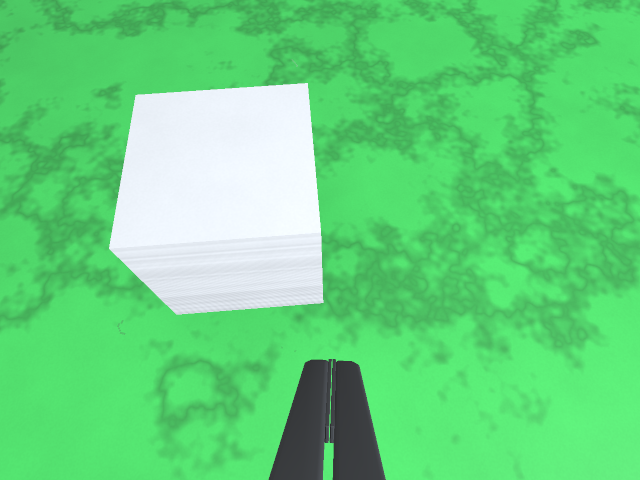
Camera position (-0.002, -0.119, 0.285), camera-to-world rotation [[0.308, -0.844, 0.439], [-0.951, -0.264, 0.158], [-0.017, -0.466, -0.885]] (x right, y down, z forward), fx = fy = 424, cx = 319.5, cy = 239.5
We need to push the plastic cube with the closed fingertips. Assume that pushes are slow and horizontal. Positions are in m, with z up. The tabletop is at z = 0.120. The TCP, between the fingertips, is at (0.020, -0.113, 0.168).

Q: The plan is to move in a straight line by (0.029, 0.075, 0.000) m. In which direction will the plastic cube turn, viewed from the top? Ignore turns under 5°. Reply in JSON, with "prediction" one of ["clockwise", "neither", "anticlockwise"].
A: {"prediction": "clockwise"}

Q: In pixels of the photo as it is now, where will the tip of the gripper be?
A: (138, 210)

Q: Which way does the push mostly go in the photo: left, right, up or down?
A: left

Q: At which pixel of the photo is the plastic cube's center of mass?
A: (237, 207)

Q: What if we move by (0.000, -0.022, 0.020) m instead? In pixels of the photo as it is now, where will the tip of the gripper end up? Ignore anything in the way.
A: (427, 378)

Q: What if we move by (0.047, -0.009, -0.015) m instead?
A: (396, 249)

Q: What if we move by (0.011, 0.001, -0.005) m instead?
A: (339, 331)

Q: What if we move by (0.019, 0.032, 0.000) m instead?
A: (248, 272)

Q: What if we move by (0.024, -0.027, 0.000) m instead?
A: (447, 313)

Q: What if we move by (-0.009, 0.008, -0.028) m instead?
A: (299, 404)

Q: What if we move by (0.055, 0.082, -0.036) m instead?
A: (187, 200)
